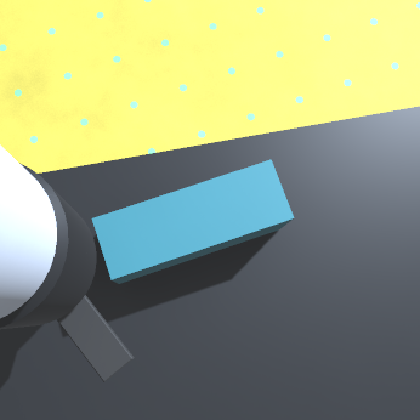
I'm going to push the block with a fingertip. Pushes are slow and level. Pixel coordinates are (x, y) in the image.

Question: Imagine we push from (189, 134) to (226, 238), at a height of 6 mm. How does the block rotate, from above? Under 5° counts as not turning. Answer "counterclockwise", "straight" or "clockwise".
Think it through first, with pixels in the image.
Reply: In the image, it goes mostly down.
The center of mass is at (191, 224). Projected to the push's height, it's at (190, 228).
The push's line passes right of the center of mass.
Pushing down, right of the center of mass, turns it clockwise.
Answer: clockwise
